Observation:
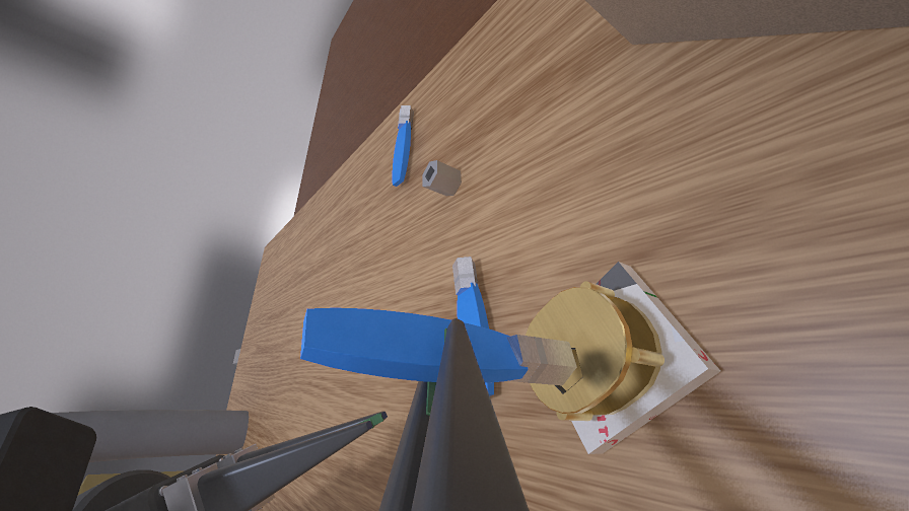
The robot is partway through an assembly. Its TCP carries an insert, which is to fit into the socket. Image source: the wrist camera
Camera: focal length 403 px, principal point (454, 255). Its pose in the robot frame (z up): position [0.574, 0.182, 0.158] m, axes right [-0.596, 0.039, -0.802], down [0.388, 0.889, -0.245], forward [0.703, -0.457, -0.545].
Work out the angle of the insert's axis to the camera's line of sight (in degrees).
49
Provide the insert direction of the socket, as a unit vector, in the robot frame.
[0.00, 0.00, -1.00]
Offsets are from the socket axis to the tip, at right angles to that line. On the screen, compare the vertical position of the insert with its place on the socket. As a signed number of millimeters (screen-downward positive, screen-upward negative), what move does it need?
+2.1 mm
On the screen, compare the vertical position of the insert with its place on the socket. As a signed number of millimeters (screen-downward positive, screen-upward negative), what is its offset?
-2.1 mm
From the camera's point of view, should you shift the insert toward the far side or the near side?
The far side
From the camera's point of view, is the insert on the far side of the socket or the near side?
The near side
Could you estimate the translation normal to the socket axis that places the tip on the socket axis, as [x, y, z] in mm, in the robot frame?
[7.3, -0.1, 0.0]
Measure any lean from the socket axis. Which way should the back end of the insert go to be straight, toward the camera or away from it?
Toward the camera, by 10°.
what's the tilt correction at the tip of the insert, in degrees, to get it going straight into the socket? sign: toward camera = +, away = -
-10°
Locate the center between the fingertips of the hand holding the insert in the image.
(443, 343)
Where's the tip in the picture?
(562, 362)
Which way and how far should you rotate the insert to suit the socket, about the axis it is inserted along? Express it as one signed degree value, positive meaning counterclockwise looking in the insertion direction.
-6°
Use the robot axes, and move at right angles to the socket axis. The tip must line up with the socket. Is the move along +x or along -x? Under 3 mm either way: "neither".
+x
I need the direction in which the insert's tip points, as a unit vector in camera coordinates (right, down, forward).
[0.89, 0.20, 0.41]
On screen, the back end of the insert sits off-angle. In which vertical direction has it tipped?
Down
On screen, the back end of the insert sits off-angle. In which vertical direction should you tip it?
Up
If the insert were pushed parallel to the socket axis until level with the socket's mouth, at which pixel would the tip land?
(579, 364)
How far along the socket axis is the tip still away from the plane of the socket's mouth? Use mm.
9.4 mm
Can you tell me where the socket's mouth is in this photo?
(563, 368)
